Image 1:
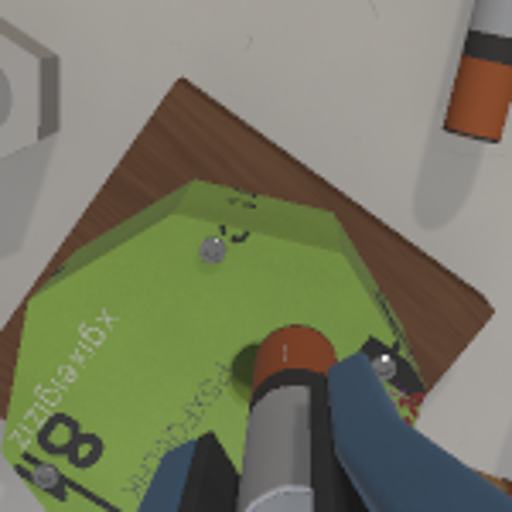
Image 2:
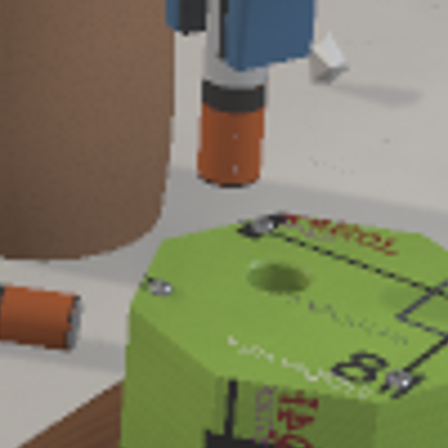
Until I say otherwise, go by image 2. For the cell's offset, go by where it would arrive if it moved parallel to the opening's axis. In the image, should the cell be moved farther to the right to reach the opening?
Yes
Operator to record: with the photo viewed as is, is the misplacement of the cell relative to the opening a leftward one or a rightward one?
Leftward
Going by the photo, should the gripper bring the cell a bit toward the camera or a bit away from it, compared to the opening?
A bit toward the camera, 4.7 mm.
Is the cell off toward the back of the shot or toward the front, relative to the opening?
Toward the back
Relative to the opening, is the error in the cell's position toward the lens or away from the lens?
Away from the lens
